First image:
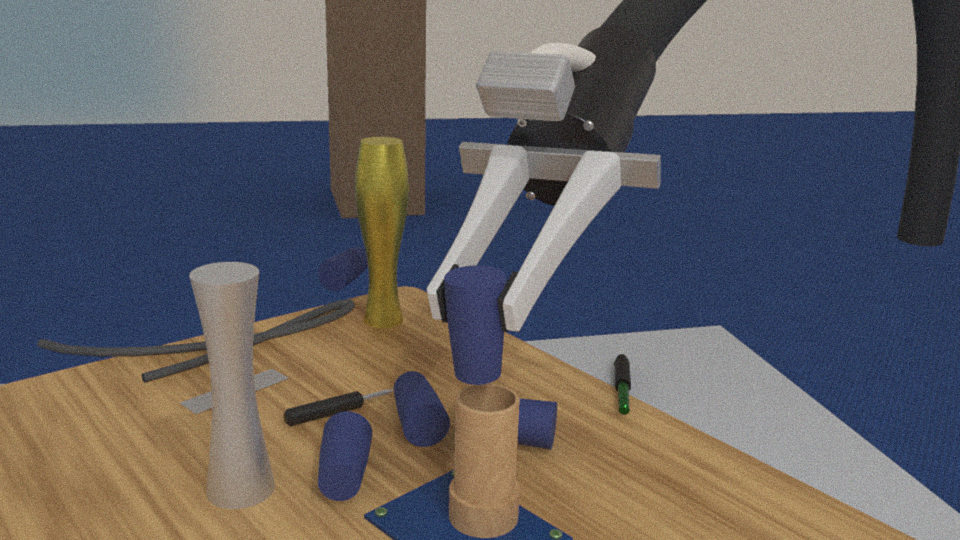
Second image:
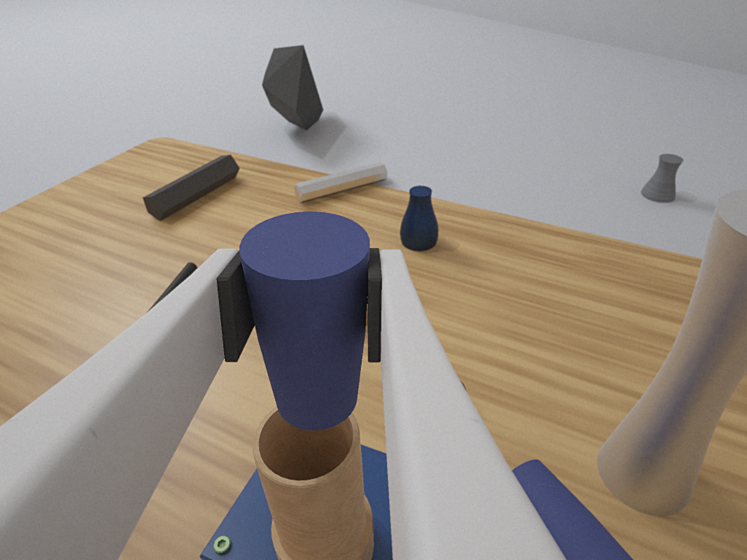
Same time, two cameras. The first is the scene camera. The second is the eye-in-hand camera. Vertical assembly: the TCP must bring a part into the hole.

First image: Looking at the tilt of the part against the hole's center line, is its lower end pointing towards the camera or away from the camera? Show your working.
If it were straight, the part would be seen about 63° from end-on
It's seen about 62° from end-on
Its tail end leans 63 - 62 = 1° towards the camera, so its lower end points away from the camera
So: Away
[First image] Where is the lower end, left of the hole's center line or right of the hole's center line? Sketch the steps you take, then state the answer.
Lower end at (478, 373), hole at (487, 397)
Gap along the axis ≈ 12.1 mm
Pushed straight in, it lands at (477, 398)
Its miss has a component of 10.4 px left
Scale that way ≈ 2.32 px/mm
Offset = 10.4 / 2.32 = 4.5 mm
So: Left
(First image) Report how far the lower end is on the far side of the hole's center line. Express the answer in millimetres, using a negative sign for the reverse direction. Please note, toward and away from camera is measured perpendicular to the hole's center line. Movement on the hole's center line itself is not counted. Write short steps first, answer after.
The first image: lower end at (478, 373), hole at (487, 397)
The second image: lower end at (317, 397), hole at (306, 436)
Let g be the gap along the axis, d the offset away from the first image's camera, and s the offset to the right in the first image
s ≈ -4.5 mm
In the first image it looks 10.1 mm out along the axis: 0.88 g + 0.47 d = 10.1
In the second image it looks 8.5 mm out along the axis: 0.57 g - 0.81 d - 0.1 s = 8.5
Solving: g = 12.2 mm, d = -1.4 mm
So: -1.4
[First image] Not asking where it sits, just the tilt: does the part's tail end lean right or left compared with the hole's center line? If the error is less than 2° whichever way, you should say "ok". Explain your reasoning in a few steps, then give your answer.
Lower end at (478, 373)
30 mm back along its center line: (475, 308)
If it were straight, that would be at (480, 308)
The difference has a component of 4.1 px left
At about 2.42 px/mm, that's 4.1 / 2.42 = 1.7 mm
Its tail end leans asin(1.7 / 30) = 3° that way, so its lower end points right
So: Left
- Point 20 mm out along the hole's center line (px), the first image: (489, 355)
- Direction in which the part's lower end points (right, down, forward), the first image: [0.03, 0.93, 0.37]
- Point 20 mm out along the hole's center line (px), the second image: (296, 385)
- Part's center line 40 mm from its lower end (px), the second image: (306, 261)
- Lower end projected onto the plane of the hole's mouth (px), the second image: (321, 426)
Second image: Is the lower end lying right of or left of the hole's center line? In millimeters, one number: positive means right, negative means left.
+4.2
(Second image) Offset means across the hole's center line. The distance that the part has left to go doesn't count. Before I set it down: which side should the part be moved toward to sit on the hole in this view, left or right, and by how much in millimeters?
Left, 4.2 millimeters
